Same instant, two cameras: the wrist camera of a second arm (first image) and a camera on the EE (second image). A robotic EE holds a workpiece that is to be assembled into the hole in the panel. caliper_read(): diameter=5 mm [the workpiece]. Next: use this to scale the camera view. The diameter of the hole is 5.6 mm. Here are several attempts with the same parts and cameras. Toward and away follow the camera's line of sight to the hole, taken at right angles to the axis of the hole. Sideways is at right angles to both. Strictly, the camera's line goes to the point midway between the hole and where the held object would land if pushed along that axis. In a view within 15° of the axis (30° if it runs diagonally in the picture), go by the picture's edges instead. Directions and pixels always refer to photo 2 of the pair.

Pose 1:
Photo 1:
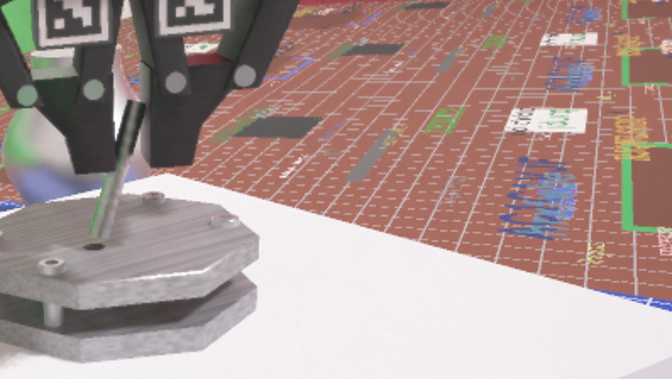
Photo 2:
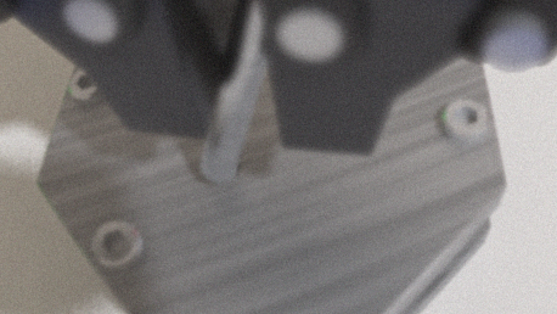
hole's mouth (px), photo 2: [221, 166]
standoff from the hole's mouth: 3.5 mm

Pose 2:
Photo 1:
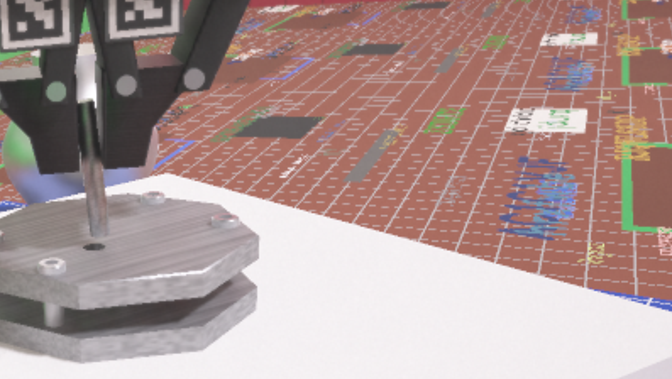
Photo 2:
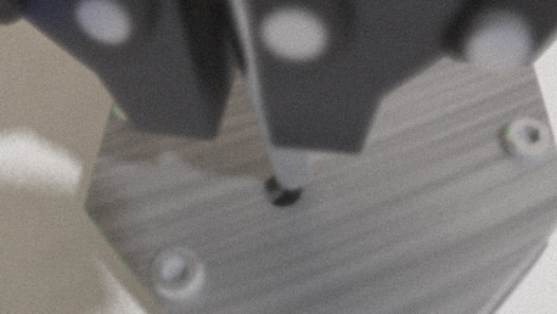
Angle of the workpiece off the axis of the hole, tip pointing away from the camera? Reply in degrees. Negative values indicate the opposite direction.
-4
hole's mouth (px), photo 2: [282, 189]
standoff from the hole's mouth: 3.0 mm

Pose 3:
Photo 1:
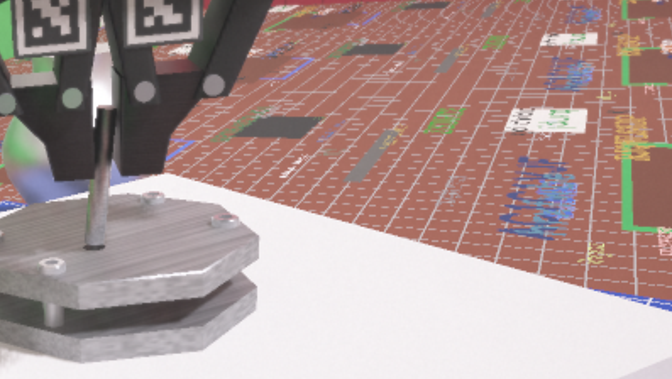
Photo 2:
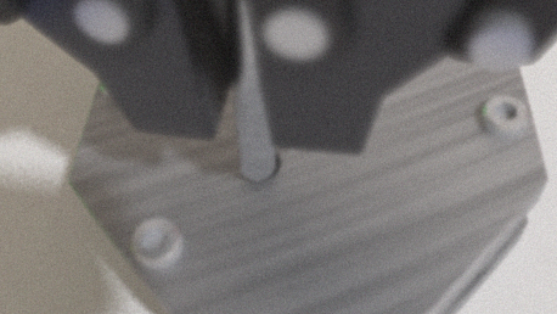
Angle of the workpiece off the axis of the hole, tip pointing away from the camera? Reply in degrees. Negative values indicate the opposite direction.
3
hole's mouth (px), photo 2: [261, 163]
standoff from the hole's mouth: 1.8 mm
